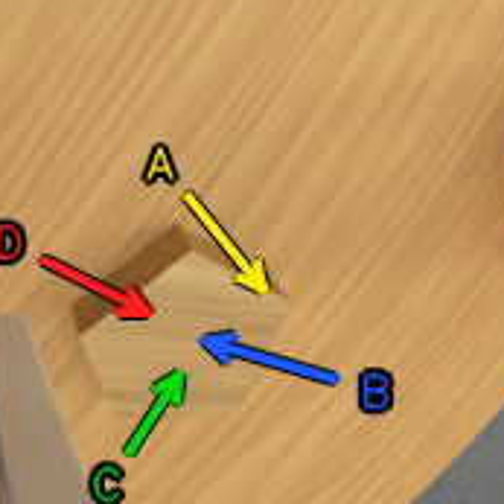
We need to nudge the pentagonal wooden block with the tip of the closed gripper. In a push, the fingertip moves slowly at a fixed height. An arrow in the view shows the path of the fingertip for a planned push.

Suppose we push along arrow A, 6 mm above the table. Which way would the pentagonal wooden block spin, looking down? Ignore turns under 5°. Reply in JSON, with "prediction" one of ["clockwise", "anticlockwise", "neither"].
{"prediction": "clockwise"}

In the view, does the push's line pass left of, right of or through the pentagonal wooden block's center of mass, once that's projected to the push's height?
Right of it

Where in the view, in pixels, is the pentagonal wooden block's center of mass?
(180, 333)

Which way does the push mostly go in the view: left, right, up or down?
down
